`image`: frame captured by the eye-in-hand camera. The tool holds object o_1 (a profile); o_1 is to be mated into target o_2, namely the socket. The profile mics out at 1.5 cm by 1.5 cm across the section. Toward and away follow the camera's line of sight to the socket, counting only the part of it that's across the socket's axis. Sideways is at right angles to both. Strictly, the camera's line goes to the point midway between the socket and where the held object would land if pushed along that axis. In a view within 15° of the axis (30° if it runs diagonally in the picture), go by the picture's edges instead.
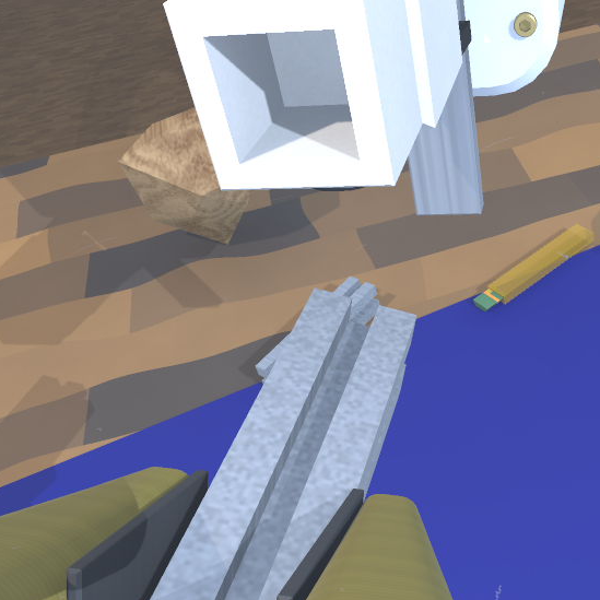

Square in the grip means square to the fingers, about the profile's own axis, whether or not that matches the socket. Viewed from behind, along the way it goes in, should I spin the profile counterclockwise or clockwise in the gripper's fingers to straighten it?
counterclockwise
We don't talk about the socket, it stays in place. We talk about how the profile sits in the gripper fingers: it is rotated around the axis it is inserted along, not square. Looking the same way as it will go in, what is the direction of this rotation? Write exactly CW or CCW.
CW
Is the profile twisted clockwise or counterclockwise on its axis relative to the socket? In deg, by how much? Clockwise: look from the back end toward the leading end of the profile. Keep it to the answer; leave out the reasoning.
Clockwise, 18.1°
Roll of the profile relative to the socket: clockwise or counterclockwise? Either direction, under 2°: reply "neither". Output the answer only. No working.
Clockwise
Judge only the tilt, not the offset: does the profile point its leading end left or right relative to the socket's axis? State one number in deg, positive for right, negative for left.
0.7
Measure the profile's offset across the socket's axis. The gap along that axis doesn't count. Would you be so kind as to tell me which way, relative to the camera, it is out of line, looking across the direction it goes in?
Away from the camera
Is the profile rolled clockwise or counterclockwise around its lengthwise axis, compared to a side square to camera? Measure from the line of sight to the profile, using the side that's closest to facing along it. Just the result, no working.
Counterclockwise
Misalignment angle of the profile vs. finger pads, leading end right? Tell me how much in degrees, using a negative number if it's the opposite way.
1.0
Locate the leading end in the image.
(359, 341)
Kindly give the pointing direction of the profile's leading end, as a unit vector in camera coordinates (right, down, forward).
[0.14, -0.62, 0.77]
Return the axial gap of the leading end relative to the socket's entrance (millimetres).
5 mm
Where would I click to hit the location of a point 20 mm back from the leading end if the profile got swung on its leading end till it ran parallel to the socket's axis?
(322, 434)
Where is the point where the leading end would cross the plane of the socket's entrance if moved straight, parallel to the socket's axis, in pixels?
(366, 321)
